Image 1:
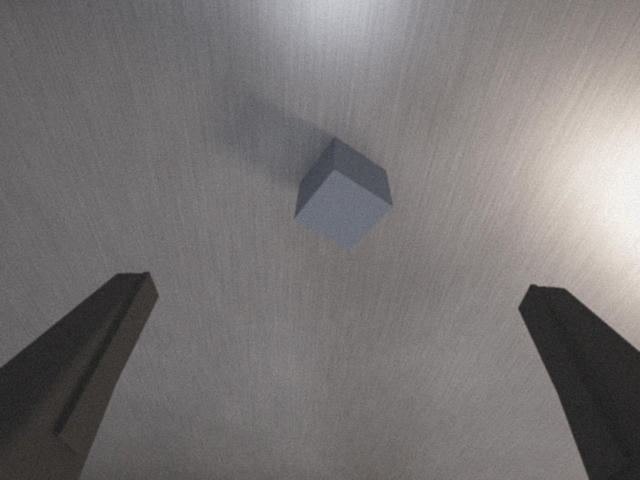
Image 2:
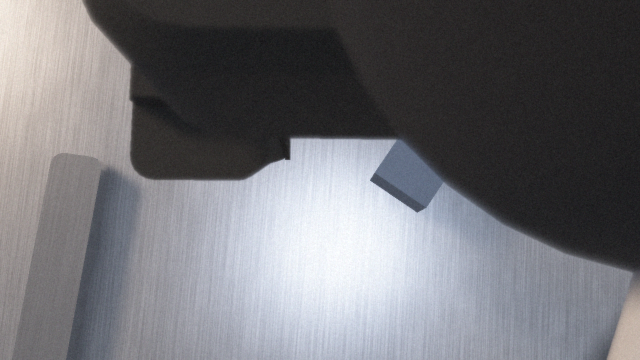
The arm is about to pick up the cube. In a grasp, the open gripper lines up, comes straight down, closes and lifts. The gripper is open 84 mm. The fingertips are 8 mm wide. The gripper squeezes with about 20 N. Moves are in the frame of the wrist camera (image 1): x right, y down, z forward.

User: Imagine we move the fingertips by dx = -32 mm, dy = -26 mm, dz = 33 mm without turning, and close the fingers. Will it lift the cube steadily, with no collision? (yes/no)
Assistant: no

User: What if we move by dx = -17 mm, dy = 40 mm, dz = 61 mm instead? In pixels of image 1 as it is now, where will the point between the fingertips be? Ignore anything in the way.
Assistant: (285, 370)

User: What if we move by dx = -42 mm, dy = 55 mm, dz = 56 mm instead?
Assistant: (219, 415)

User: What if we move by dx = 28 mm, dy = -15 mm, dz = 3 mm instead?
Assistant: (453, 224)

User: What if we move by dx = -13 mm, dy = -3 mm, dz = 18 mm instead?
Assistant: (287, 271)

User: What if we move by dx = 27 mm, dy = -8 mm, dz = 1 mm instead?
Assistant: (453, 255)

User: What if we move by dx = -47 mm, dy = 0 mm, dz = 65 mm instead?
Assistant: (211, 268)
